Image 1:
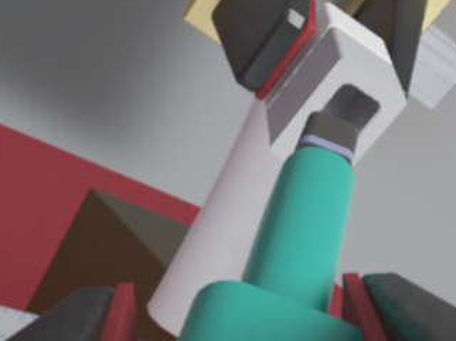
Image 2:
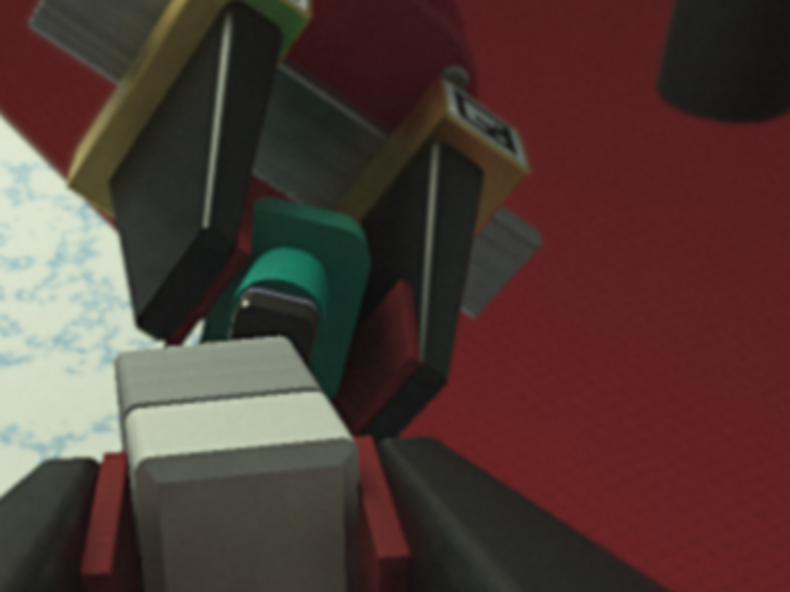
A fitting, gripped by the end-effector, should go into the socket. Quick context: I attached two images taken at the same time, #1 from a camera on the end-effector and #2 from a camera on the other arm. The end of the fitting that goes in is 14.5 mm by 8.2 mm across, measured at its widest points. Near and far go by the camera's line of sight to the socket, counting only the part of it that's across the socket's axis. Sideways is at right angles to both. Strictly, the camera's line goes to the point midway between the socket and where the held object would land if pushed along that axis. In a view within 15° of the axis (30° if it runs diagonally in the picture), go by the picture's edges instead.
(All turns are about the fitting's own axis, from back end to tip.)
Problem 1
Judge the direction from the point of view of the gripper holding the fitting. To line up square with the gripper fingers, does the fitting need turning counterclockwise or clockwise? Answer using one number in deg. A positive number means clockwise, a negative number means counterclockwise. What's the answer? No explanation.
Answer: -20
